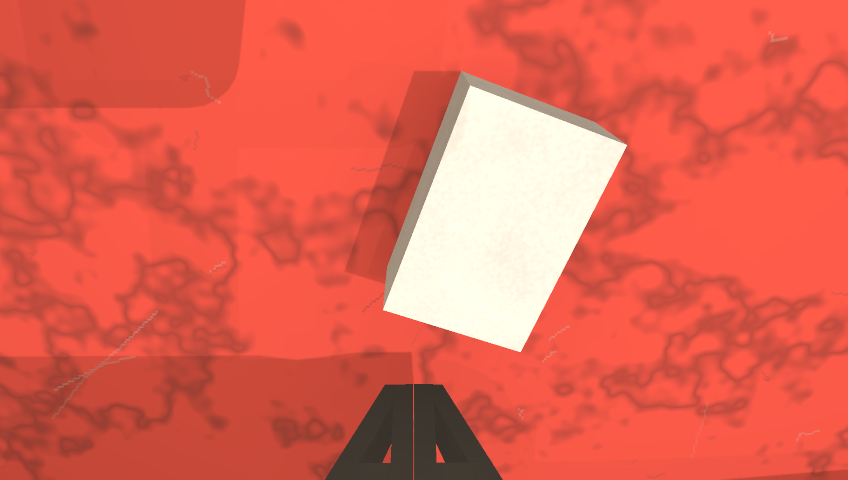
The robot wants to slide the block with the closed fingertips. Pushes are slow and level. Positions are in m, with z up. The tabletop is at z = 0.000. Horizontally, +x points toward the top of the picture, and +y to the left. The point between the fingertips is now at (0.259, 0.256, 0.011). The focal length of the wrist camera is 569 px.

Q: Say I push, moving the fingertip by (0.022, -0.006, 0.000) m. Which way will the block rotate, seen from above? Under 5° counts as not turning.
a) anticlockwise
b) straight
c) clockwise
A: b
